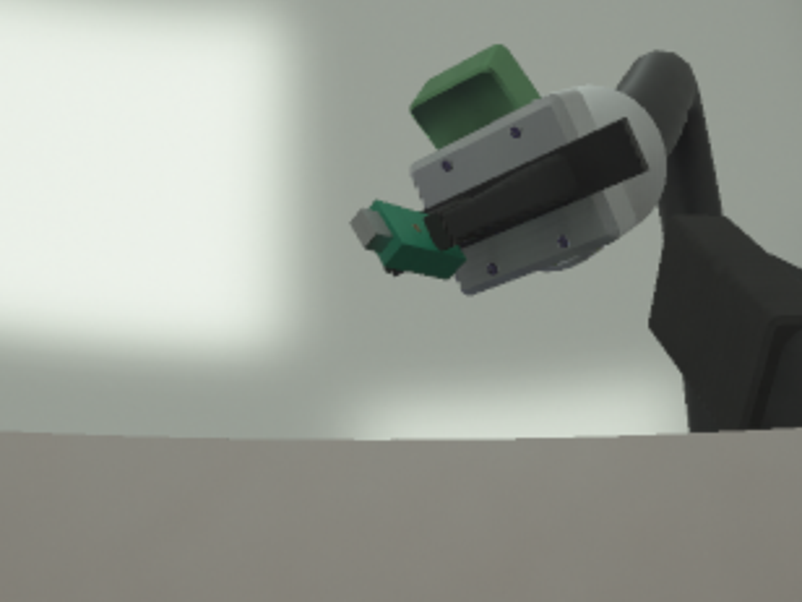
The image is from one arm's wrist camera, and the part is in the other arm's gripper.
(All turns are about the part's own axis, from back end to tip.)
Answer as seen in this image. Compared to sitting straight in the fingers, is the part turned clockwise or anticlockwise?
Anticlockwise

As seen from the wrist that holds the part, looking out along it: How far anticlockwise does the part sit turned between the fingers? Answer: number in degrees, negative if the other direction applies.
-26.3

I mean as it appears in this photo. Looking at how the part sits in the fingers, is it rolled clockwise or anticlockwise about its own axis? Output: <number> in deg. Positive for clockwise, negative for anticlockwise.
-26.3

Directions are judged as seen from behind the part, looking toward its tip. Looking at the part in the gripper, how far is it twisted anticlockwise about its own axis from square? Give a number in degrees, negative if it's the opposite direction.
-26.3
